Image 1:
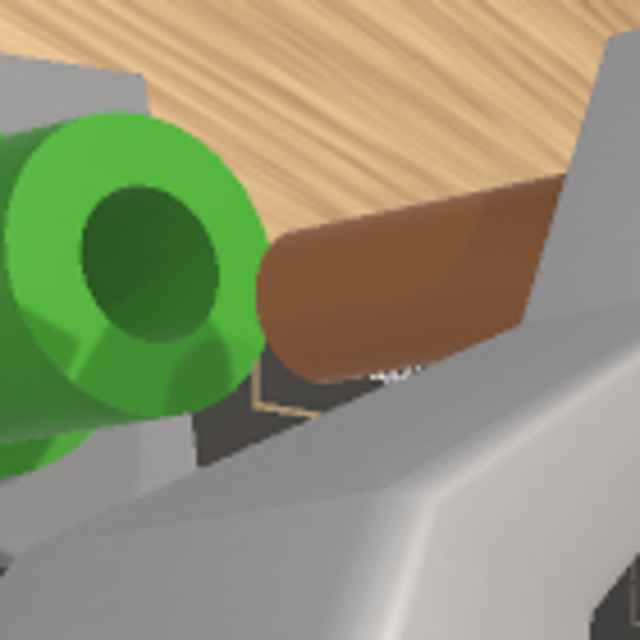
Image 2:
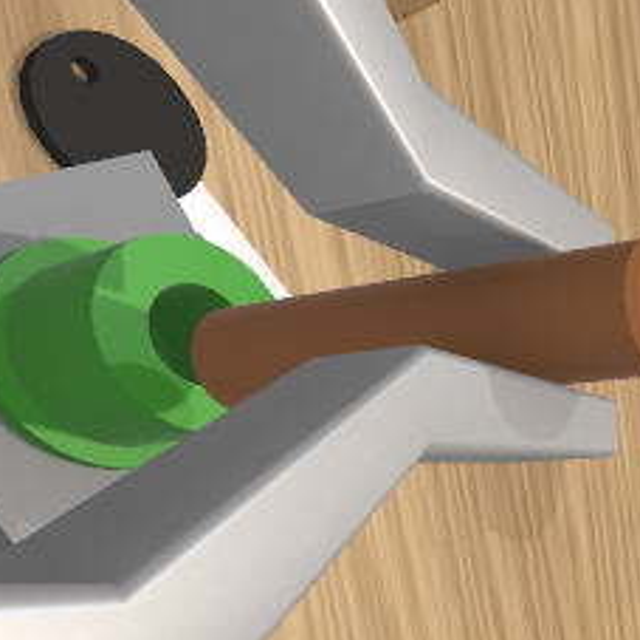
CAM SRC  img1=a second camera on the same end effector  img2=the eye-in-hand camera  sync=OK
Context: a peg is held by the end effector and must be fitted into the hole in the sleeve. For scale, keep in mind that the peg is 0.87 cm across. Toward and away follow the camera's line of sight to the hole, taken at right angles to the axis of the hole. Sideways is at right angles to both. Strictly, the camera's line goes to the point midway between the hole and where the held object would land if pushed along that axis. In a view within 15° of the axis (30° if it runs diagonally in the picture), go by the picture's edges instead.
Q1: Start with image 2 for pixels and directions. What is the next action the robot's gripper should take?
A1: Tilt the peg's rear end 2.5 degrees up in the image, pivoting on its tip. Shift the peg 3 mm up in the image and 3 mm away from the camera. Then guide it straight in.
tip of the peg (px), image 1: (305, 308)
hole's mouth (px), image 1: (153, 264)
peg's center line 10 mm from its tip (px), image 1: (461, 277)
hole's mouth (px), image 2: (202, 335)
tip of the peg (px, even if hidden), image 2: (238, 362)
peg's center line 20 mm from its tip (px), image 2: (421, 338)
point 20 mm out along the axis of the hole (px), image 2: (359, 299)
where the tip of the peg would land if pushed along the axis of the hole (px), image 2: (180, 374)
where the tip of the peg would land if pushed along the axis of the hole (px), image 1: (194, 328)

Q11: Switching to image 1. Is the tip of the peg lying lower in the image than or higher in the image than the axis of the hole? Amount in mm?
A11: 4 mm lower
